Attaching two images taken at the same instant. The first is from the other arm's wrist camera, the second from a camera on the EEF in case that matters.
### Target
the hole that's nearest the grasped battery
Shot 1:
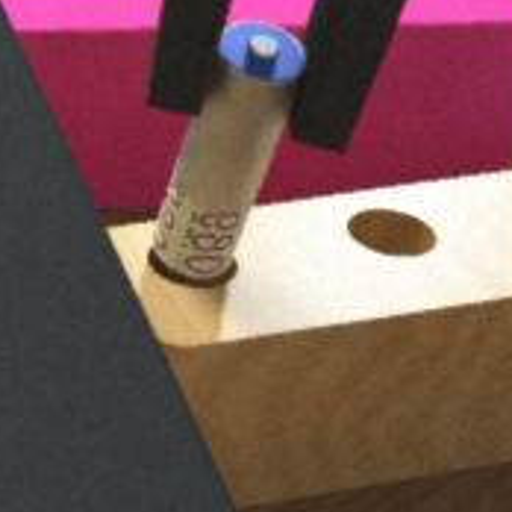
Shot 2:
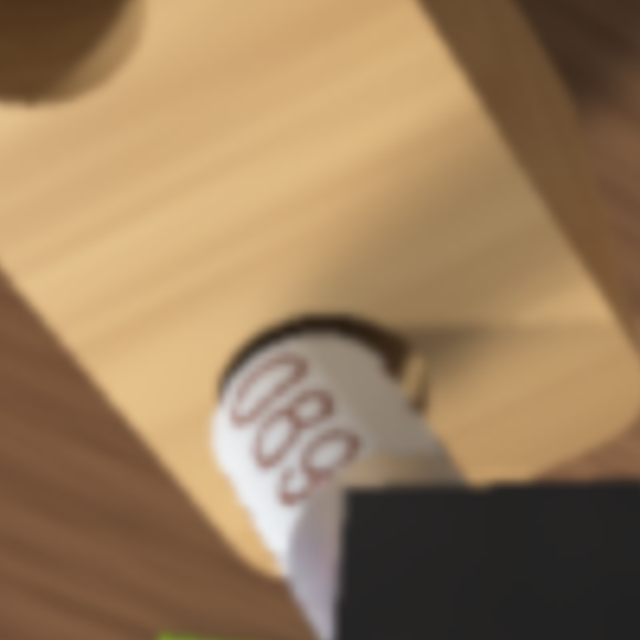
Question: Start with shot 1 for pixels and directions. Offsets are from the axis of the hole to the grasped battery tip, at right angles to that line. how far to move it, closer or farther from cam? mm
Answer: closer, 1.5 mm
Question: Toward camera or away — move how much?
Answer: 1.5 mm toward the camera.
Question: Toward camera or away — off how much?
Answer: 1.5 mm away from the camera.
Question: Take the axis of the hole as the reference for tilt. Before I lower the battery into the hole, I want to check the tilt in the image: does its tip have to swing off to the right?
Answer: Yes
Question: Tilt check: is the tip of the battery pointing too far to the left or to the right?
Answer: left
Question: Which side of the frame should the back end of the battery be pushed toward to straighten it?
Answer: Left
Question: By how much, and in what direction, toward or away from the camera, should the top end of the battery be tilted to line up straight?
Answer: 14° away from the camera
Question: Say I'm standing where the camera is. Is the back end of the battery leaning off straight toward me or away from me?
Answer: Toward
